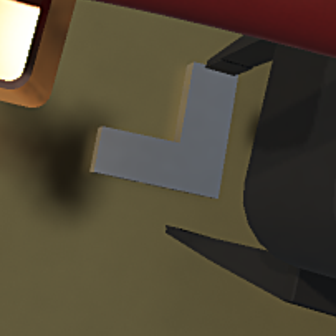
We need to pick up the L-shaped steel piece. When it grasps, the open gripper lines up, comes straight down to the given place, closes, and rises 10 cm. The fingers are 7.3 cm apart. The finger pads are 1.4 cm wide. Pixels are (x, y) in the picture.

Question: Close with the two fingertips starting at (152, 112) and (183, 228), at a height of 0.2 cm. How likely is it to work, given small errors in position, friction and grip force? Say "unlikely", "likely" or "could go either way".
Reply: likely
